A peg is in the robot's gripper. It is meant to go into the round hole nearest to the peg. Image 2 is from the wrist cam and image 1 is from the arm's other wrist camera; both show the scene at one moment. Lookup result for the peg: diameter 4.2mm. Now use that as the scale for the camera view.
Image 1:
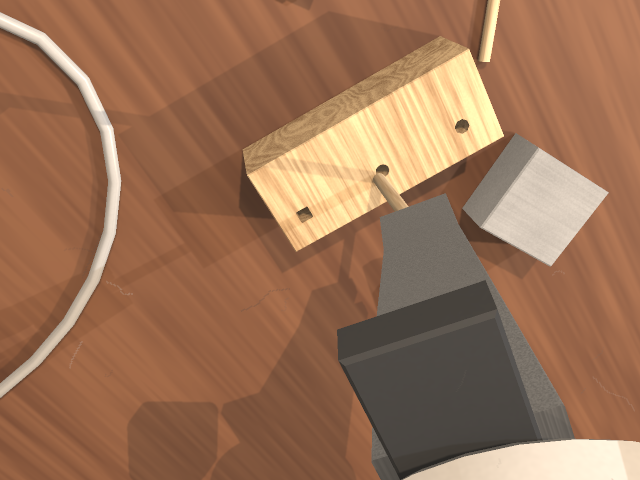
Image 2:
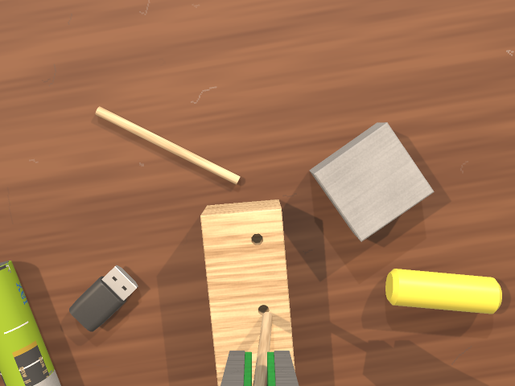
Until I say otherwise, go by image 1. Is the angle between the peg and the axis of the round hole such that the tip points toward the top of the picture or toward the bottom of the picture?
down
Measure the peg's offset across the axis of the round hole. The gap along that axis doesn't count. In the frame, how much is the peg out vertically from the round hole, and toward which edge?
2 mm, toward the bottom edge
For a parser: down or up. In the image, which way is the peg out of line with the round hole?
down
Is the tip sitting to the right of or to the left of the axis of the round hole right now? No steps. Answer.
left
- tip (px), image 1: (379, 179)
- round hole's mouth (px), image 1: (382, 171)
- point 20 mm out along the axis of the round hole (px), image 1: (398, 192)
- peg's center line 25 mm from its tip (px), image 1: (397, 203)
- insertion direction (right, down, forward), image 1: [-0.16, -0.43, 0.89]
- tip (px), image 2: (267, 316)
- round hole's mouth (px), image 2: (263, 310)
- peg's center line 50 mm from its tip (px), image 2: (261, 373)
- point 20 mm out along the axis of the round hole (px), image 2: (264, 329)
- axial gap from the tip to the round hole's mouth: 1 mm
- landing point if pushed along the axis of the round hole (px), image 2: (267, 315)
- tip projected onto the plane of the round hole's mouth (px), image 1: (378, 177)
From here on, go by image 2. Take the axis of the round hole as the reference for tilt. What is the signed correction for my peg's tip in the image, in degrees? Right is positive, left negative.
-3°
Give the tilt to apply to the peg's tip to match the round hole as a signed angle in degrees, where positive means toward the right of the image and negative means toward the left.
-3°
